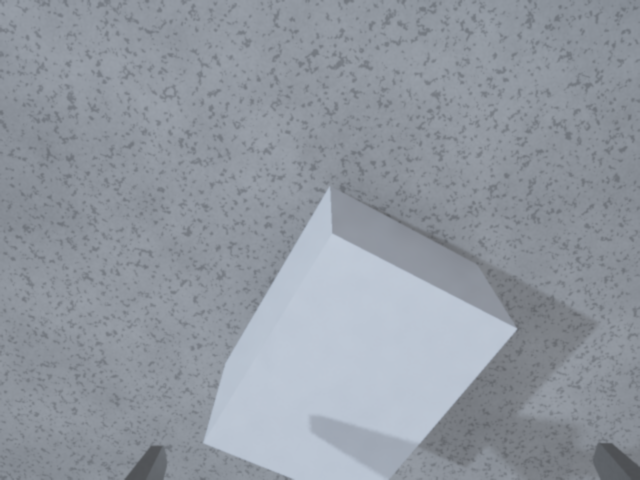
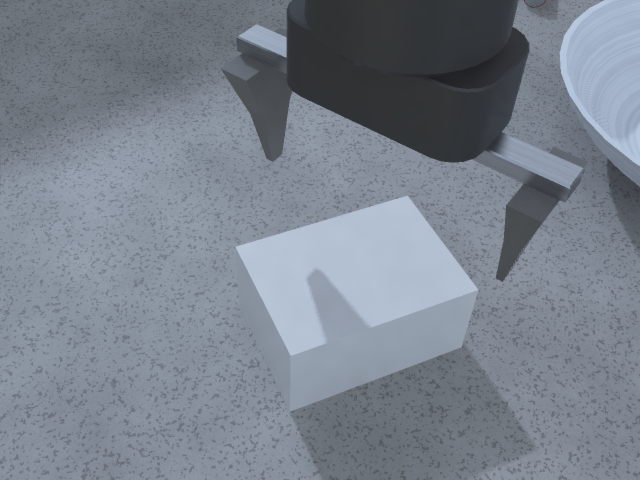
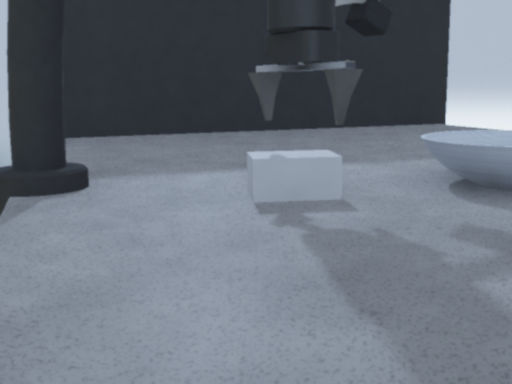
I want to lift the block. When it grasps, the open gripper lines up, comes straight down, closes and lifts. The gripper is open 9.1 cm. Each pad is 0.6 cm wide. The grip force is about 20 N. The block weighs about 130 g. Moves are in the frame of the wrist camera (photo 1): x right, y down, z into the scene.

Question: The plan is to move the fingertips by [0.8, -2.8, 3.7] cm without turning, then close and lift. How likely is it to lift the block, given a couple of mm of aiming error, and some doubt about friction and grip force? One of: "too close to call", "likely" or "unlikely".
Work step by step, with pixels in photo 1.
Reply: Open fingertips: [232, 302] and [550, 299]
Their height above the table: 1.8 cm
Way in: clear.
The fingers overlap it by 1.8 cm from their tips.
Width at the pads: 6.5 cm
Once gripped, the pads press on it about 15° from head-on.
Weight: about 130 g
Center of mass: [347, 348], 1.9 cm horizontally from the middle of where it's gripped
The pads can hold that.
Answer: likely

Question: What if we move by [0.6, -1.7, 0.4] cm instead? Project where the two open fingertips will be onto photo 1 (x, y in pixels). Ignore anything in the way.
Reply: [199, 367] and [615, 364]

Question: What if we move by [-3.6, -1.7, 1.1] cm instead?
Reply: [26, 363] and [415, 360]

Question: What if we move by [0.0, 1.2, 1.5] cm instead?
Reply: [184, 476] and [561, 474]

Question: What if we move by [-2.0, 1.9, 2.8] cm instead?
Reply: [123, 479] and [461, 478]

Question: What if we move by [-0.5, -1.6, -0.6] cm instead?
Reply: [131, 385] and [584, 382]

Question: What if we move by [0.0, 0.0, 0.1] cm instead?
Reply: [167, 452] and [592, 449]

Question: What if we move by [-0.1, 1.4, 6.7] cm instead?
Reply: [222, 412] and [485, 410]
